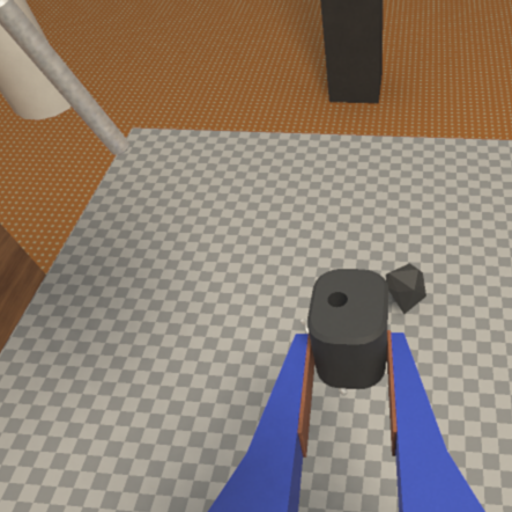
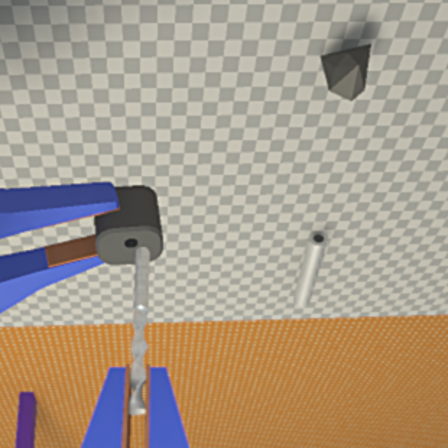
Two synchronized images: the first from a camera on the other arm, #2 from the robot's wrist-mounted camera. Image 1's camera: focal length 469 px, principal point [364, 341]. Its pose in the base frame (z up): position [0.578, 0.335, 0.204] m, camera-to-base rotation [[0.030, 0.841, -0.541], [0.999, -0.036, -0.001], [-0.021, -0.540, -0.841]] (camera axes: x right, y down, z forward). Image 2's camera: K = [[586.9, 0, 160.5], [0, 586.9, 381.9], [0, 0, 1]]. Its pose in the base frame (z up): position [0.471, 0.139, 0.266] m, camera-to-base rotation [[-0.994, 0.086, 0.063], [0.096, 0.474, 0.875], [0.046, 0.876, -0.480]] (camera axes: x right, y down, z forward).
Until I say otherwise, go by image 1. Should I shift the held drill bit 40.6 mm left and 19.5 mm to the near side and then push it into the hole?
Not yet. That move goes the wrong way. Swing the held drill bit's back end 16° right, pivoting on its leading end. Move the held drill bit 40.6 mm right and 19.5 mm to the near side. Then slide it straight in.
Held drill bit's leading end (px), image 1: [122, 149]
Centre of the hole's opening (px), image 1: [337, 299]
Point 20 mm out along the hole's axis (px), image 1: [332, 247]
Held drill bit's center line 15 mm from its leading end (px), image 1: [68, 85]
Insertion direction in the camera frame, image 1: [0.02, 0.59, 0.81]
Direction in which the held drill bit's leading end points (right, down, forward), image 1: [0.28, 0.50, 0.82]
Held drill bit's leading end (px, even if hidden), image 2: [142, 252]
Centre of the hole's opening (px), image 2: [131, 243]
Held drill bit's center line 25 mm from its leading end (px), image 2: [141, 301]
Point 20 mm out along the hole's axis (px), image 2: [135, 280]
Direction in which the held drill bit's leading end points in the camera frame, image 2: [0.00, -0.72, 0.69]
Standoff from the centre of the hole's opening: 45.5 mm
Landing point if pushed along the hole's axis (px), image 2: [130, 154]
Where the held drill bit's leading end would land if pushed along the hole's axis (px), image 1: [189, 289]

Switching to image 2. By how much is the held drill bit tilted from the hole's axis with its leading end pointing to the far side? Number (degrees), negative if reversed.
15
